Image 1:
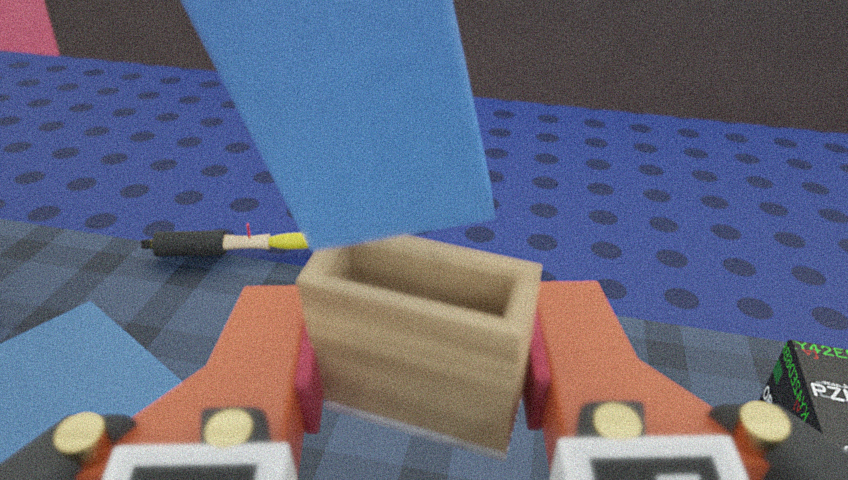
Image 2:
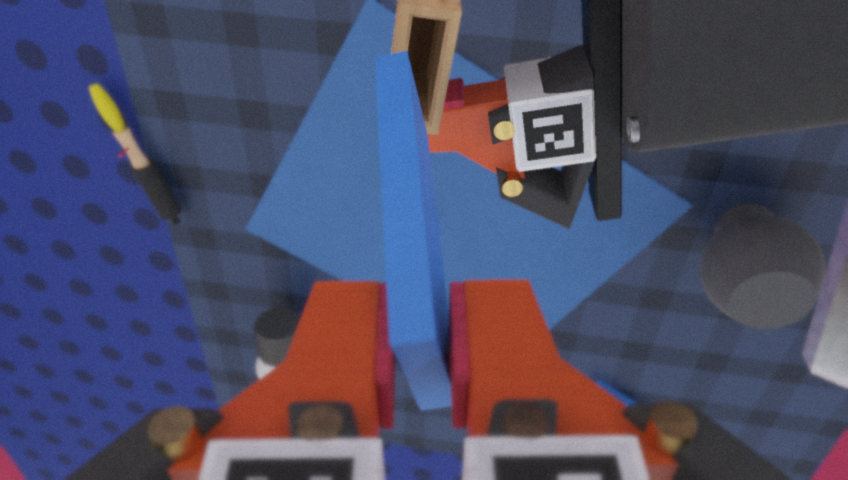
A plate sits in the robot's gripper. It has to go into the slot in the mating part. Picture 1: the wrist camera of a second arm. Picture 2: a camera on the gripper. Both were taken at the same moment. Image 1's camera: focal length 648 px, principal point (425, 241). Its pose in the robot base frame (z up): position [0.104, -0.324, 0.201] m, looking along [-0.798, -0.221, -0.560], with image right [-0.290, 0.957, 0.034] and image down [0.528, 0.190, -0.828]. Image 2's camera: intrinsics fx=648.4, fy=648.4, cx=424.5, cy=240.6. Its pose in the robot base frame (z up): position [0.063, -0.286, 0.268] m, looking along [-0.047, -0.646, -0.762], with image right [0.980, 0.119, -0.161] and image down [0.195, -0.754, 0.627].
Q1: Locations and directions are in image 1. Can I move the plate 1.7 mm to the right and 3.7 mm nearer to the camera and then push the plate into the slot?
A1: Not yet. Swing the plate's rear end 12 degrees to the right, pivoting on its tip. Twist it 19 degrees clockwise, as seen from its rear end. Then make that move, and guide it straight in.
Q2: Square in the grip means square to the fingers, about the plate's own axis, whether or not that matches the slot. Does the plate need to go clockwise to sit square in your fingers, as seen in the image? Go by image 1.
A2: Yes
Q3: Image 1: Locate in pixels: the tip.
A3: (401, 219)
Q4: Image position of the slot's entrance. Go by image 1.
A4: (419, 272)
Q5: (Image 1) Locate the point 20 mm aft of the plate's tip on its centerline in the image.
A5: (343, 55)
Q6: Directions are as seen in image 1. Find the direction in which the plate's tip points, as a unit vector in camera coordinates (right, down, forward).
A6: [0.23, 0.68, 0.69]
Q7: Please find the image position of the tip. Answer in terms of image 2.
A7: (403, 98)
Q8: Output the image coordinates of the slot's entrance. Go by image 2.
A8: (421, 73)
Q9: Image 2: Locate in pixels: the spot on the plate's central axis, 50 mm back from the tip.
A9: (424, 345)
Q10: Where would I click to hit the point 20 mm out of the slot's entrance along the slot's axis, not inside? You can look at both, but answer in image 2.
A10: (421, 131)
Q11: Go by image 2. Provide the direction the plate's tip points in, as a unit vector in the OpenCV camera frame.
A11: [-0.08, -0.79, 0.61]
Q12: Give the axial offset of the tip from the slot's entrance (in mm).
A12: 4.6 mm
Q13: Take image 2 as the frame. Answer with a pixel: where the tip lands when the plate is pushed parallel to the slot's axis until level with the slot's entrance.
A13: (403, 86)
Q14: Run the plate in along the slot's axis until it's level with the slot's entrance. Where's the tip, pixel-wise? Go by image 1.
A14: (403, 249)
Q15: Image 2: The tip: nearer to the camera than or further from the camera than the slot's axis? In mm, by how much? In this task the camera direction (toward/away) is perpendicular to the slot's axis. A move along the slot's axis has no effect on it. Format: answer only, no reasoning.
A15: Further, 2.5 mm
